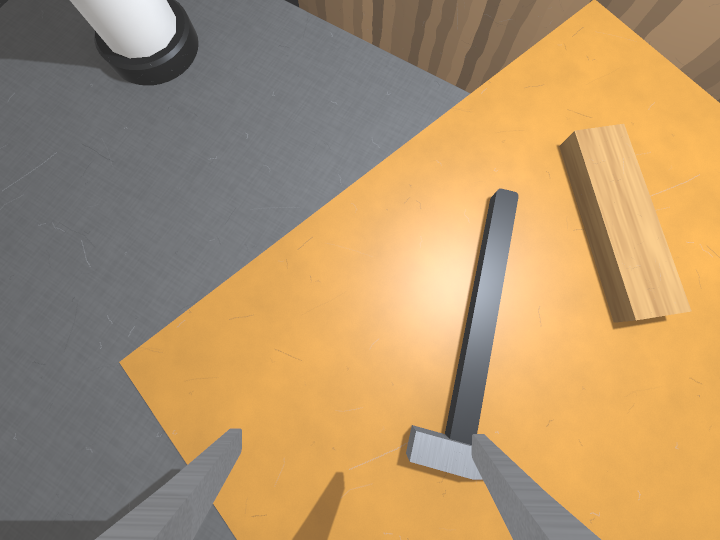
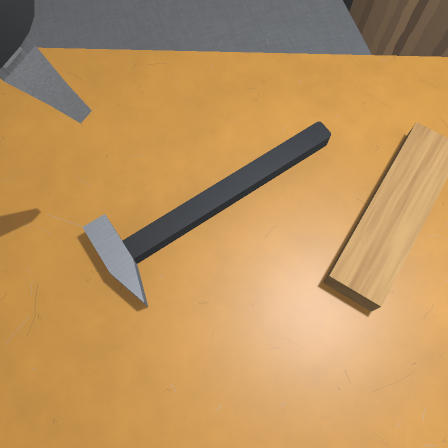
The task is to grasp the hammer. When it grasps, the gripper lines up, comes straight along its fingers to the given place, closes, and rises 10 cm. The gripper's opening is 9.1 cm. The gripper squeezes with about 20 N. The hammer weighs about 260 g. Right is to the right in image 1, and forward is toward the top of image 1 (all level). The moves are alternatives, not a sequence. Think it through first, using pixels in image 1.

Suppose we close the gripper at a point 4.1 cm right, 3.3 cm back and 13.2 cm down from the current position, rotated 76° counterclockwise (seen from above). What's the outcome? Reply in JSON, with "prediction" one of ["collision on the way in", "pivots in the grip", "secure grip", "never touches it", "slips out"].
Open fingertips: (399, 511) and (426, 382)
Their height above the table: 1.3 cm
Way in: clear.
The fingers overlap it by 1.0 cm from their tips.
Width at the pads: 2.0 cm
Once gripped, the pads press on it head-on.
Weight: about 260 g
Center of mass: (458, 431)
The pads can hold that.
Answer: {"prediction": "secure grip"}

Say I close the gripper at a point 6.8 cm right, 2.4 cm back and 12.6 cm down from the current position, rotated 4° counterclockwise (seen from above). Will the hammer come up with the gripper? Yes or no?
Open fingertips: (388, 436) and (512, 430)
Their height above the table: 1.9 cm
Way in: clear.
The fingers overlap it by 0.4 cm from their tips.
They meet a corner or a slope.
That's too steep for friction to hold.
Answer: No

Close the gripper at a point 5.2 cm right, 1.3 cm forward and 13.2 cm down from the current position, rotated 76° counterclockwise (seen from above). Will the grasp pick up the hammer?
Open fingertips: (412, 441) and (437, 322)
Their height above the table: 1.2 cm
Way in: a finger hits the hammer at (422, 446).
Answer: No

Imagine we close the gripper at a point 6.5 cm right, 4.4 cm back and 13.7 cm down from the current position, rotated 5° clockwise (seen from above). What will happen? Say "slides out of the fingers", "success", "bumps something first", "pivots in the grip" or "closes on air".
Open fingertips: (384, 450) and (505, 465)
Their height above the table: 0.7 cm
Way in: a finger hits the hammer at (513, 477).
Answer: bumps something first

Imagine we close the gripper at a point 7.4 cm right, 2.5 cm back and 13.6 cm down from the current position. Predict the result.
Open fingertips: (394, 429) and (515, 432)
Their height above the table: 0.9 cm
Way in: clear.
The fingers overlap it by 1.4 cm from their tips.
Width at the pads: 4.8 cm
Once gripped, the pads press on it about 10° from head-on.
Weight: about 260 g
Center of mass: (458, 431)
The pads can hold that.
Answer: It's held firmly, and lifts cleanly.
